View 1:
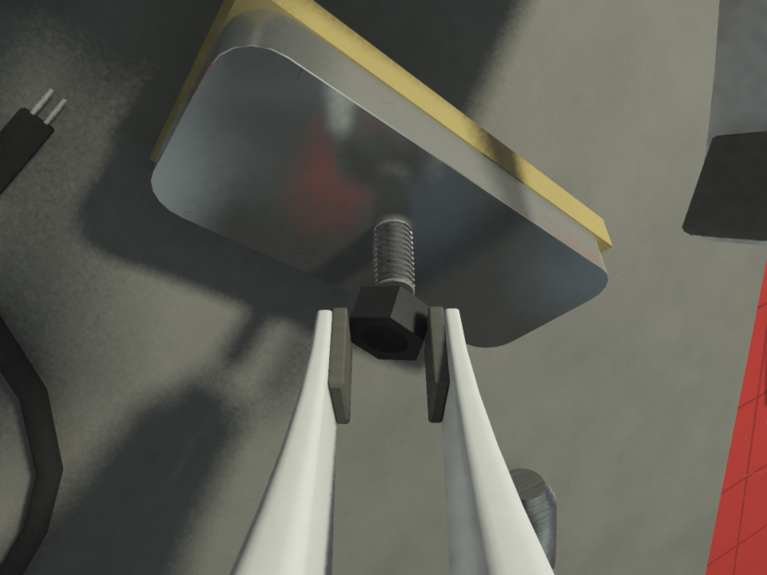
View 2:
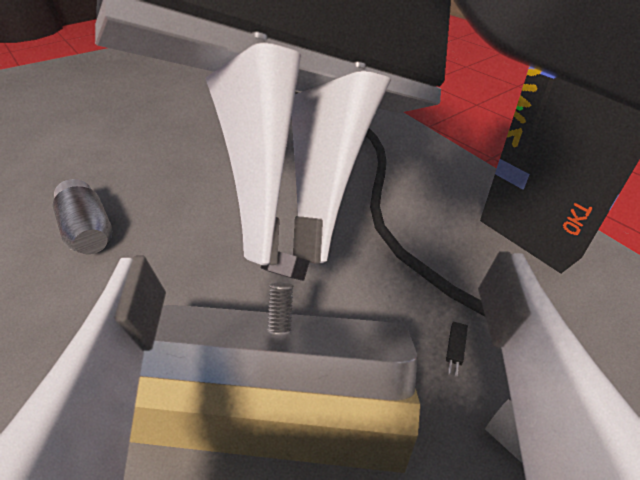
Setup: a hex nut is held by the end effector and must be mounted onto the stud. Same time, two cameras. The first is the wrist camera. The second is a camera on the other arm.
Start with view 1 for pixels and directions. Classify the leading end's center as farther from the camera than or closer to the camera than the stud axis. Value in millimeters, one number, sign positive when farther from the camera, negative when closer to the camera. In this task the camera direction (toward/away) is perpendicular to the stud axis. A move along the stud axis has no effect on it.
0
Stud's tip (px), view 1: (393, 293)
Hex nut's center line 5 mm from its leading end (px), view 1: (386, 331)
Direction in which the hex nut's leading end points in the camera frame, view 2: [-0.28, 0.96, -0.07]
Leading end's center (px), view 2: (282, 274)
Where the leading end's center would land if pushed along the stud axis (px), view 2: (281, 284)
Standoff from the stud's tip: 3 mm
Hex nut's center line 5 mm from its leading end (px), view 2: (286, 259)
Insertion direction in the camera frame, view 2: [-0.05, 1.00, 0.08]
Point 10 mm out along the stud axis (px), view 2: (283, 253)
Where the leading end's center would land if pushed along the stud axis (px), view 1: (393, 293)

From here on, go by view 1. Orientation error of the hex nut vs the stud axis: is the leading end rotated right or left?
Right

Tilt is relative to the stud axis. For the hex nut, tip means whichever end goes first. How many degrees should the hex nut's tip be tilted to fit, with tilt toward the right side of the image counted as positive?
-16°
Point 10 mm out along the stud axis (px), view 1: (394, 340)
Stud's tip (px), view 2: (281, 284)
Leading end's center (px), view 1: (394, 308)

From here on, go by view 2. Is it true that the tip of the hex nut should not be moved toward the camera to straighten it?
Yes

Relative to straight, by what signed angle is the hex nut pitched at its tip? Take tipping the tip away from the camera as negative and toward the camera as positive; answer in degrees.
+8°
